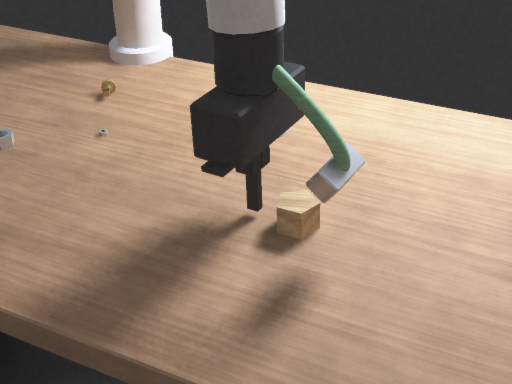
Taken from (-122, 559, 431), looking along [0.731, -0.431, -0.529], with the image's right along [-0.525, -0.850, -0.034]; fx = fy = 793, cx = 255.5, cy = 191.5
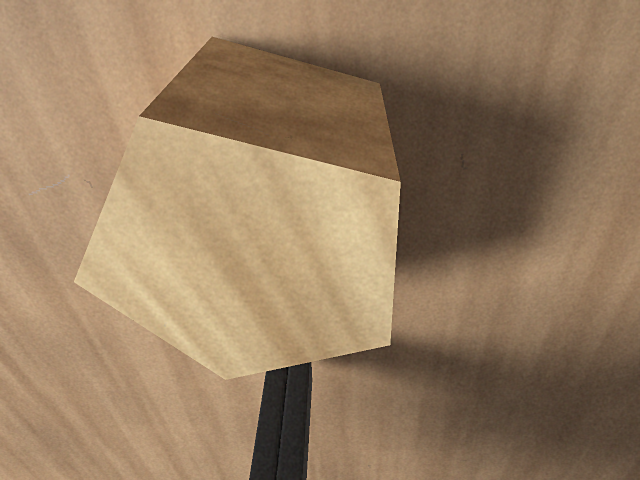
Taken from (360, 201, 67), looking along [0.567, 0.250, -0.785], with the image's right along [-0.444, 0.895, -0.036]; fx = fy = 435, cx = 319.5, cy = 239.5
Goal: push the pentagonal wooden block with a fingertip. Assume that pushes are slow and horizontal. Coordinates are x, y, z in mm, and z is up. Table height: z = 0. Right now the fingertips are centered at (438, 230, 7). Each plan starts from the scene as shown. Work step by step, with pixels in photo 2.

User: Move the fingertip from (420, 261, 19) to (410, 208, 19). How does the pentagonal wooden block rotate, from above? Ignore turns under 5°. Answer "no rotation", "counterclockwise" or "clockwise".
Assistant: Center of mass: (263, 210)
Path: (462, 410) to (226, 286)
Looking along the push, its line passes 13 mm left of the center of mass.
Pushing on the left turns it clockwise.
Answer: clockwise

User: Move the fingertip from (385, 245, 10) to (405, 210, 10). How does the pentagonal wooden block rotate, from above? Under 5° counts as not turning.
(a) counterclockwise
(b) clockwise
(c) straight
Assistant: Center of mass: (263, 210)
Path: (510, 226) to (262, 232)
Looking along the push, its line passes 8 mm left of the center of mass.
Pushing on the left turns it clockwise.
Answer: b
